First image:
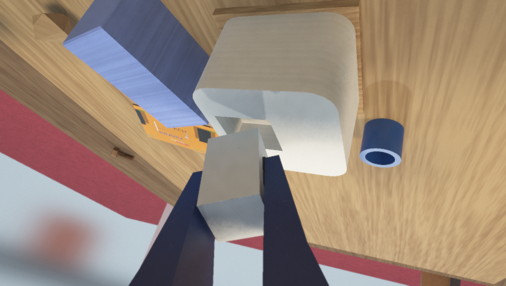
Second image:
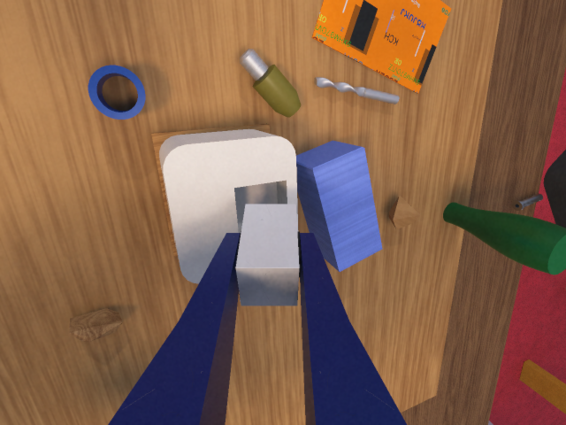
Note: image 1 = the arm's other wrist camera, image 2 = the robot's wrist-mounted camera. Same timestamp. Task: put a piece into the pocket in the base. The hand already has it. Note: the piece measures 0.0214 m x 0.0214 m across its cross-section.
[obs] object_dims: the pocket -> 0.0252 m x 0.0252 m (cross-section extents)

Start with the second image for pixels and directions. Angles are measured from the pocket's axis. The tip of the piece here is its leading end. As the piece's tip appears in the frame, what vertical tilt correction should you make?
Tip tilted down

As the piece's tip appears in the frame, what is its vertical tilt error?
Tip tilted up

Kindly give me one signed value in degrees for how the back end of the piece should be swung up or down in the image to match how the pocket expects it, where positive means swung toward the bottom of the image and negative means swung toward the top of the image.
-19°

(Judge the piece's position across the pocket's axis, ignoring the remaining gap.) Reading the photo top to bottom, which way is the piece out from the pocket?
Toward the bottom

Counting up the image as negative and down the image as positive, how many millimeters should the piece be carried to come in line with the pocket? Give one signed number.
-2.7 mm

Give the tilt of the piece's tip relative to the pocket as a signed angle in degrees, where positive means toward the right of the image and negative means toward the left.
+21°

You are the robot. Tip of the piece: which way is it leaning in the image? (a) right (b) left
a
